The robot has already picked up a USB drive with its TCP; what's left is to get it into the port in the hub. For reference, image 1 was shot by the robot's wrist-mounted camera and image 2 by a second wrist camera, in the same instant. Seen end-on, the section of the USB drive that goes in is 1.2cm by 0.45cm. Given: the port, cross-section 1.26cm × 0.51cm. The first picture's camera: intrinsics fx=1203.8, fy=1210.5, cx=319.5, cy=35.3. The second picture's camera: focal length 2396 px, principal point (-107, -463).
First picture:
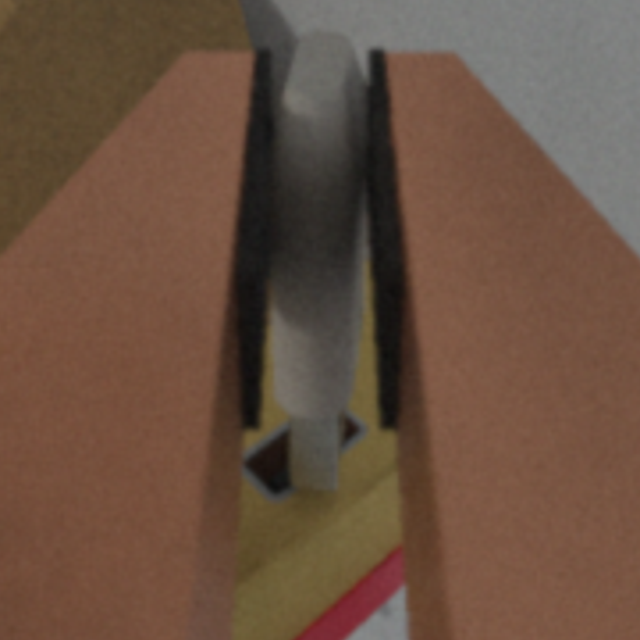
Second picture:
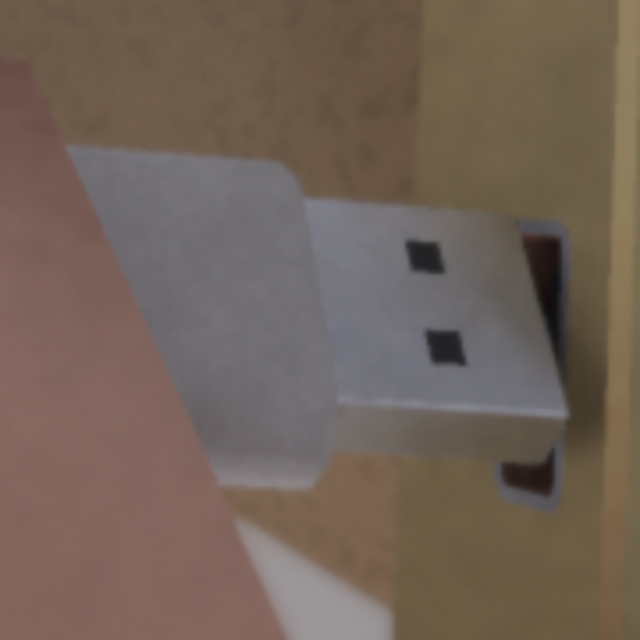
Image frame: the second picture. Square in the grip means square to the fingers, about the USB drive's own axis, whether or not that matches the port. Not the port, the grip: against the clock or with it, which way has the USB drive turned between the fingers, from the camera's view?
with
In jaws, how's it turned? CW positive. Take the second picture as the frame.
+7°
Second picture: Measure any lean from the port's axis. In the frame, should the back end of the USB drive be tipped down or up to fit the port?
up
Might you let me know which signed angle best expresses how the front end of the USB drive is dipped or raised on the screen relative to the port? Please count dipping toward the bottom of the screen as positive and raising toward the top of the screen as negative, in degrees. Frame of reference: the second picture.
-2°
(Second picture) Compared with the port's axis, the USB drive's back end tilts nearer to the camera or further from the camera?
Further
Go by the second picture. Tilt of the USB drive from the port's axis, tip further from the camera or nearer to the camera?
Nearer
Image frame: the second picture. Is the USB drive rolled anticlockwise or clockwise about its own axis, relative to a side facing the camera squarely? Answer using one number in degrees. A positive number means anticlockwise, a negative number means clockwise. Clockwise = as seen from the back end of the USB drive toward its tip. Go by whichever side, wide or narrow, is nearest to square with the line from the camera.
+35
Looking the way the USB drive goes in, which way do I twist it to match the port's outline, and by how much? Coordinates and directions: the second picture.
Clockwise, 38°
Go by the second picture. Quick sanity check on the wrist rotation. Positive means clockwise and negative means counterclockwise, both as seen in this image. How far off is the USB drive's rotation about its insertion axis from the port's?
-38°
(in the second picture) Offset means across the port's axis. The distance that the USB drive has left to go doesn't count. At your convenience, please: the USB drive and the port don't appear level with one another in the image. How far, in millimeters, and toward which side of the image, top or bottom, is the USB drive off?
Toward the top, 1.2 mm
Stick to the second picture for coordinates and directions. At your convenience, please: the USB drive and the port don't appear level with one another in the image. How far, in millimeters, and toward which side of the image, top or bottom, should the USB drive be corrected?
Toward the bottom, 1.2 mm
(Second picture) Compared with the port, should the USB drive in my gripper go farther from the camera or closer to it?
It should go farther from the camera.
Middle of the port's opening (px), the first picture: (303, 446)
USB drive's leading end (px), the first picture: (320, 442)
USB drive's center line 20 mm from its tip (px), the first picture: (320, 290)
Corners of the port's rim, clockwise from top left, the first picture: (240, 463), (328, 398), (363, 430), (275, 498)
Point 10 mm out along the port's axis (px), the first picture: (317, 381)
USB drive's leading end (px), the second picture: (531, 335)
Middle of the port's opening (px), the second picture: (532, 361)
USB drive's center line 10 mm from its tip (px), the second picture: (340, 322)
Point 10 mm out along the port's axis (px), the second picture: (355, 341)
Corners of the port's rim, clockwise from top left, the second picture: (512, 232), (563, 236), (554, 498), (501, 484)
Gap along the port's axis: 0.8 mm
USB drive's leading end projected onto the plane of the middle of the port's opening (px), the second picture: (544, 336)
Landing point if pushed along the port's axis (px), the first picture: (319, 446)
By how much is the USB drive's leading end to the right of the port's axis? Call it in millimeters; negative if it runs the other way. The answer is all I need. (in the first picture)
+1.6
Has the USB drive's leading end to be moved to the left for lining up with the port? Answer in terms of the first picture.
Yes
